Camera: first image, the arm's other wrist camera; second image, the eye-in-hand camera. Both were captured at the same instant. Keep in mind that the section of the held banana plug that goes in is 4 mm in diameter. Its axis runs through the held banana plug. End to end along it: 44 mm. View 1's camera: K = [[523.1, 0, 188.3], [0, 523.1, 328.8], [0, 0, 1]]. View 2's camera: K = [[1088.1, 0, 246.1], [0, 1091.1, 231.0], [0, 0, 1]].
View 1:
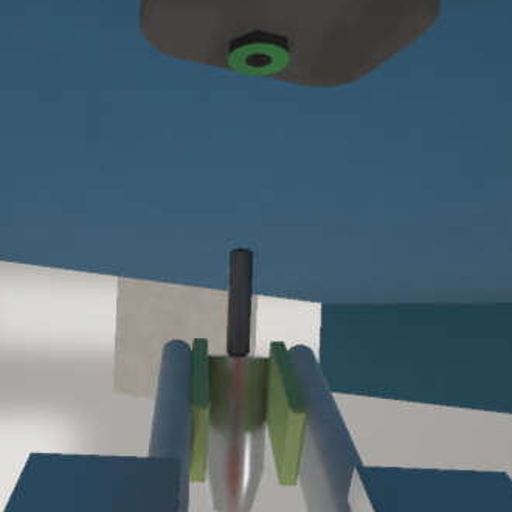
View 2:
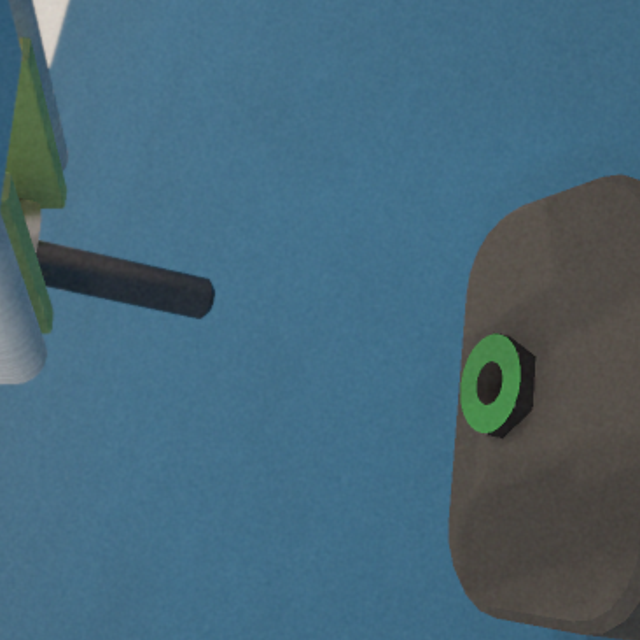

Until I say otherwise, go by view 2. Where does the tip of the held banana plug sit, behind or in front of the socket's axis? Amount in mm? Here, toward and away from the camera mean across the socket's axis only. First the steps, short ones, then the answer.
View 2: tip at [209, 300], socket at [489, 383]
View 1: tip at [241, 249], socket at [258, 60]
Let g be the gap along the axis, d the offset away from view 2's camera, and s the offset downward in view 2
s ≈ -2.1 mm
In view 2 it looks 27.0 mm out along the axis: 0.82 g + 0.57 d + 0.01 s = 27.0
In view 1 it looks -1.5 mm across the axis (right is positive): -0.6 d + 0.8 s = -1.5
Solving: g = 33.2 mm, d = -0.3 mm
So: in front, 0.3 mm
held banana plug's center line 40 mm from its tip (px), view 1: [232, 485]
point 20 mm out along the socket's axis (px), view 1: [253, 176]
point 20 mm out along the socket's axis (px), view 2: [323, 347]
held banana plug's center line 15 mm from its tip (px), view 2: [56, 266]
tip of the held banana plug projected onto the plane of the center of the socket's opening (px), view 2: [495, 363]
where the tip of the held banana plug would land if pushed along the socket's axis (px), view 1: [249, 55]
